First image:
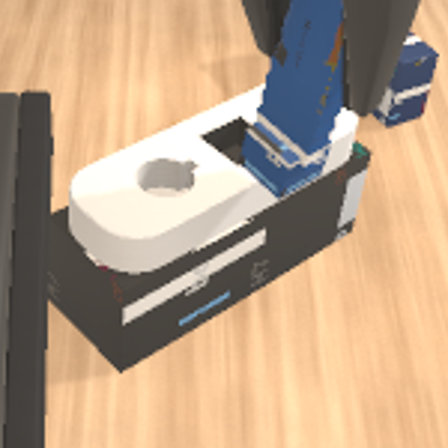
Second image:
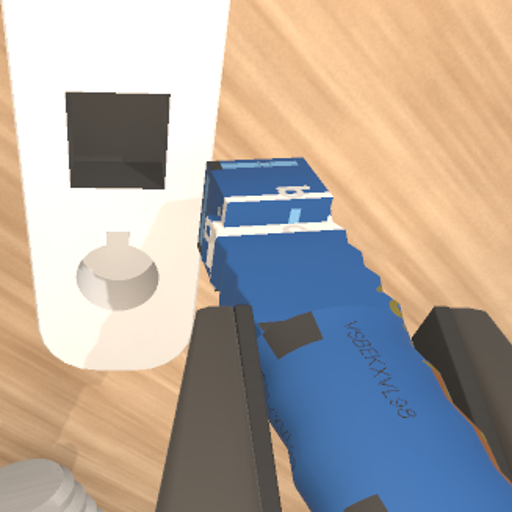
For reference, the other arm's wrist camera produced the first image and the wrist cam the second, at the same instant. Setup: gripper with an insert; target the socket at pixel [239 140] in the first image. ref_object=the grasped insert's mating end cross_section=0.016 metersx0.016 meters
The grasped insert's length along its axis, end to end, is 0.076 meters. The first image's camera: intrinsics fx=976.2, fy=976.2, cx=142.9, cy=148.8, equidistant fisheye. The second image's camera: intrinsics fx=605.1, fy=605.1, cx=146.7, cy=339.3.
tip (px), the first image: (279, 170)
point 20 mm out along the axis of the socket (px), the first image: (246, 83)
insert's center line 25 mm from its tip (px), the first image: (300, 101)
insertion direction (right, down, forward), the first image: [-0.05, 0.78, 0.62]
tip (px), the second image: (246, 201)
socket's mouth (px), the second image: (117, 143)
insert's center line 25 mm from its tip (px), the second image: (296, 292)
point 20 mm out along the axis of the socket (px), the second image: (116, 203)
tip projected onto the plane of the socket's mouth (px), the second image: (240, 182)
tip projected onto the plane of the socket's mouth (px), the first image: (275, 189)

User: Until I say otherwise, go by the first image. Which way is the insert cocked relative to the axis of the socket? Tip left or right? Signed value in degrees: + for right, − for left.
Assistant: -5.4

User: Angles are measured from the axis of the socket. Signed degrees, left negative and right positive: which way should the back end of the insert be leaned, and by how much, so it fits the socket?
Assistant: -5.4°

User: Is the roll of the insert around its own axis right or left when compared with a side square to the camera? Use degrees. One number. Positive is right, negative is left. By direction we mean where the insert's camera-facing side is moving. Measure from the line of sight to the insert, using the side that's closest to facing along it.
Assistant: -33.5

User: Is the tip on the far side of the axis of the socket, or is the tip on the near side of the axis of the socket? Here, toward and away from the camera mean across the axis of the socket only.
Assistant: near side

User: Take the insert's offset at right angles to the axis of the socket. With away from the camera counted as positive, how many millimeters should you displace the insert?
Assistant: 19 mm

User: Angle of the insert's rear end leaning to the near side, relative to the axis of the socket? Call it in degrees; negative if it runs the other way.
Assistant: +5.1

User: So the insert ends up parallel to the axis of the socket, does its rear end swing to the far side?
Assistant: yes
